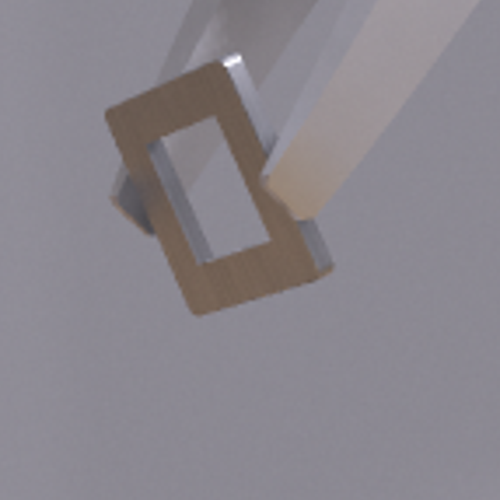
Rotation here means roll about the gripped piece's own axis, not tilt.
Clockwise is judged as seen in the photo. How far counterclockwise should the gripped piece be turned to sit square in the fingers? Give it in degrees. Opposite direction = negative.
-8
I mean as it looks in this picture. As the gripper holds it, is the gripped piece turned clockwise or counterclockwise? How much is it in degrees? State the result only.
counterclockwise, 8 degrees
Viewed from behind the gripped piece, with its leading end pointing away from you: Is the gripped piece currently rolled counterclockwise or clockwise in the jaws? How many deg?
clockwise, 8 degrees
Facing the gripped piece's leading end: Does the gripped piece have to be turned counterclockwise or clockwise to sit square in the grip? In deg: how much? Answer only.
clockwise, 8 degrees
